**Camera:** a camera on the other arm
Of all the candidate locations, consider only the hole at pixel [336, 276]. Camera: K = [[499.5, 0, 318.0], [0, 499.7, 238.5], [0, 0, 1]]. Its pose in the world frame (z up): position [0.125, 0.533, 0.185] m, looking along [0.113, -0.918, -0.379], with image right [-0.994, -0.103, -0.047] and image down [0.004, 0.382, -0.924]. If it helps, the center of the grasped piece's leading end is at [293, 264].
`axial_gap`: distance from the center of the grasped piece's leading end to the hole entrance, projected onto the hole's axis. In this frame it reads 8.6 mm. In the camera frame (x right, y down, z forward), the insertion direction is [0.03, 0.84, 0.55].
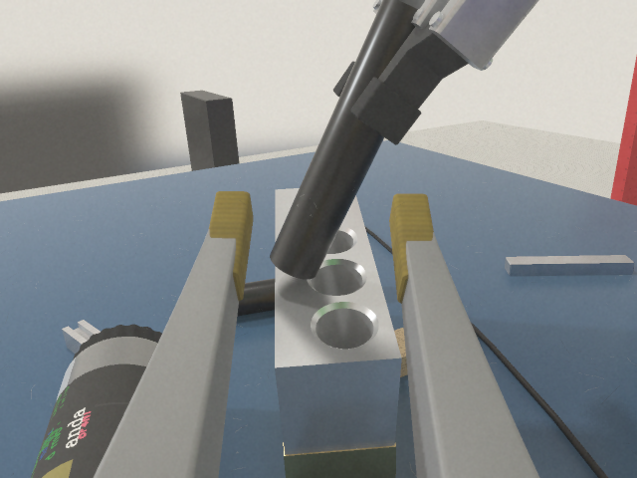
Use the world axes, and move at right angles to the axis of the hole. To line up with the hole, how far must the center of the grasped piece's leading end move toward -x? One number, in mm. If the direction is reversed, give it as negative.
+19.1
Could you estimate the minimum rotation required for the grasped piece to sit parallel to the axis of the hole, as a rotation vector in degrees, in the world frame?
[-10, 24, -5]
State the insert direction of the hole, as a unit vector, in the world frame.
[0.03, -0.19, -0.98]
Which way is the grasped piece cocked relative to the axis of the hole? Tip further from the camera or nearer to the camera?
Nearer
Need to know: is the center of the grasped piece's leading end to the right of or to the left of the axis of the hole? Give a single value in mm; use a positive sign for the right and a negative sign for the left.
-19.3
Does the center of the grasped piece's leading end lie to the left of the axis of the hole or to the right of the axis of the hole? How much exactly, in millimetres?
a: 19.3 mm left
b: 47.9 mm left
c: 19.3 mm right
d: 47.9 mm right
a
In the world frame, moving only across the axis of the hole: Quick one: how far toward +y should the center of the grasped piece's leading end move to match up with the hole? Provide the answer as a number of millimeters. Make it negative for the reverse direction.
-3.2
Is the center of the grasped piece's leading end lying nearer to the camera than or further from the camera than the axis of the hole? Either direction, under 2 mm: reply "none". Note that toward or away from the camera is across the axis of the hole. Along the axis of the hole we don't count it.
none
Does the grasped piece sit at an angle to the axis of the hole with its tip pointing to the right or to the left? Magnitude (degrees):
Left, 26°
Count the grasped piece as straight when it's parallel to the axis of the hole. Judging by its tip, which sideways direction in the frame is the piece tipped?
Left
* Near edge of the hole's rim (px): [338, 292]
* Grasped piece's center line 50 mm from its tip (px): [340, 164]
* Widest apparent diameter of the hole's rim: 52 px
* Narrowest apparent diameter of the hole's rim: 31 px
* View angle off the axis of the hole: 52°
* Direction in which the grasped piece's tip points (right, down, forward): [-0.40, 0.83, 0.38]
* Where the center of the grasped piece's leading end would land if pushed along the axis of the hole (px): [294, 279]
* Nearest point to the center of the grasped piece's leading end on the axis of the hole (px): [336, 261]
